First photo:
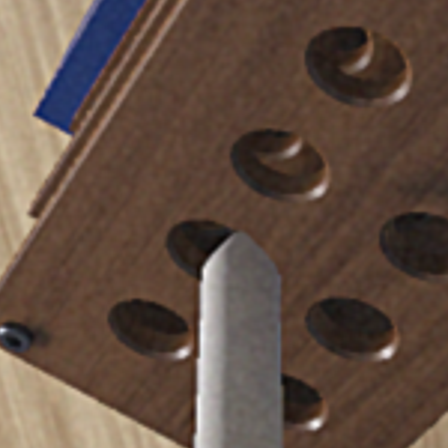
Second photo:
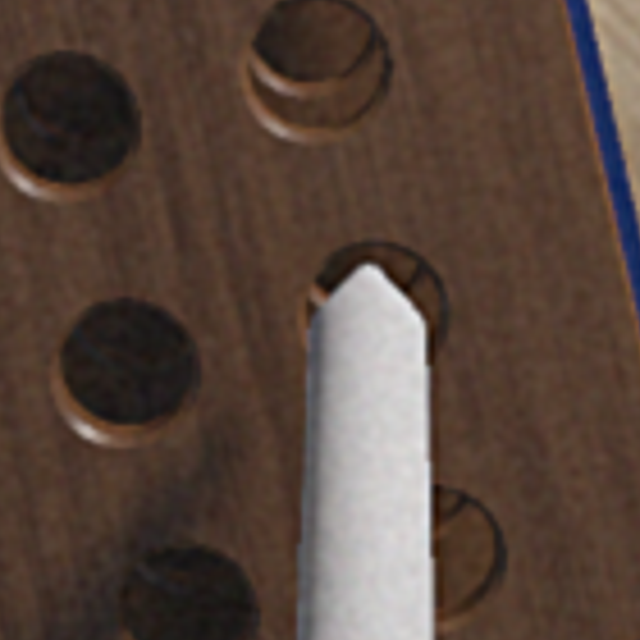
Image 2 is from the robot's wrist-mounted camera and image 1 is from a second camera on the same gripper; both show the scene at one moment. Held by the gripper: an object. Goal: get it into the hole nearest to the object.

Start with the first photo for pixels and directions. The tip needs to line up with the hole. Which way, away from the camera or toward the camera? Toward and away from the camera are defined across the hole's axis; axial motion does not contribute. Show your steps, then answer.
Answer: The first photo: tip at (240, 239), hole at (279, 166)
The second photo: tip at (367, 277), hole at (373, 315)
Let g be the gap along the axis, d the offset away from the first photo's camera, and s the offset to the right in the first photo
s ≈ -1.2 mm
In the first photo it looks 9.0 mm out along the axis: 0.75 g + 0.66 d = 9.0
In the second photo it looks -2.7 mm out along the axis: 0.24 g - 0.94 d + 0.25 s = -2.7
Solving: g = 8.0 mm, d = 4.6 mm
Answer: Toward
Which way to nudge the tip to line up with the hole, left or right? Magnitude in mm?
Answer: Right, 1.2 mm
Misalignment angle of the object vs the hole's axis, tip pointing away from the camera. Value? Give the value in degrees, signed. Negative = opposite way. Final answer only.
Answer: +18
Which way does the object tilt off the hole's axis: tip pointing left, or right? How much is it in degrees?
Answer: Left, 11 degrees
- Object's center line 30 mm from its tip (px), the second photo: (365, 552)
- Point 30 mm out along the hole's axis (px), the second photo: (394, 427)
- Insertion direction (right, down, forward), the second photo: [0.00, -0.07, 1.00]
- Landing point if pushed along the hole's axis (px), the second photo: (363, 253)
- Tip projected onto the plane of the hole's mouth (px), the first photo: (260, 187)
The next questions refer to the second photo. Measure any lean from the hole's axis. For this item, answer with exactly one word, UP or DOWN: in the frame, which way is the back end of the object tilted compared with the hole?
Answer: DOWN
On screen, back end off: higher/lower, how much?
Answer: Lower, 21°
